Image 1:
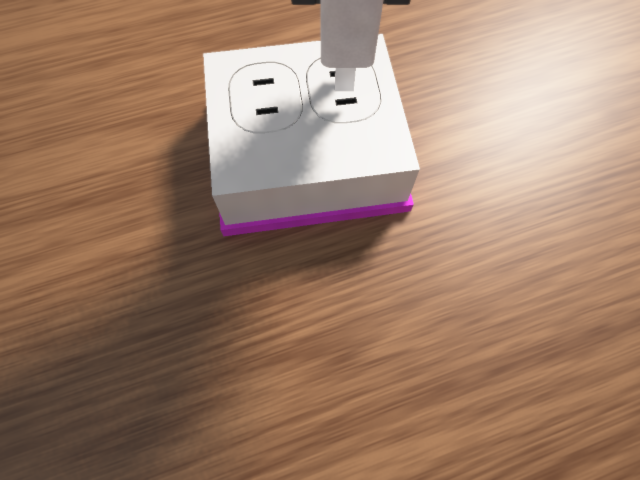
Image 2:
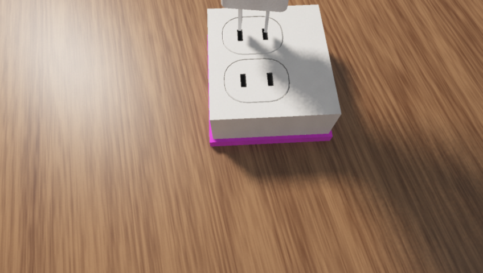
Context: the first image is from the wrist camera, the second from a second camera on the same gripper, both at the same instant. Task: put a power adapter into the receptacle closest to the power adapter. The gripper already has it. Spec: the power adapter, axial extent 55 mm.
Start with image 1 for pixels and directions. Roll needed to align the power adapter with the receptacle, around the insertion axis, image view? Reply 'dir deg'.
ccw 8
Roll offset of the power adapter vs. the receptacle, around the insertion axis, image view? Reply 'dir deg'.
cw 8
